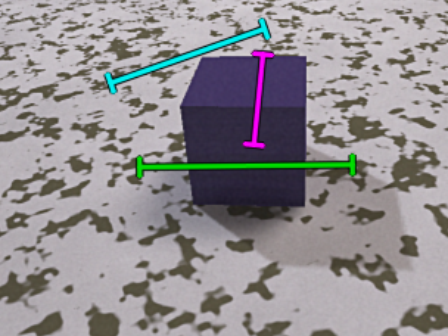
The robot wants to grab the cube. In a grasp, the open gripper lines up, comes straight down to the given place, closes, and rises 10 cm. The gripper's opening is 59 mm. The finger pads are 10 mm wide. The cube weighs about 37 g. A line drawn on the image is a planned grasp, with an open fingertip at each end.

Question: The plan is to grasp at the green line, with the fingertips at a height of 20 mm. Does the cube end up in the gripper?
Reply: No.
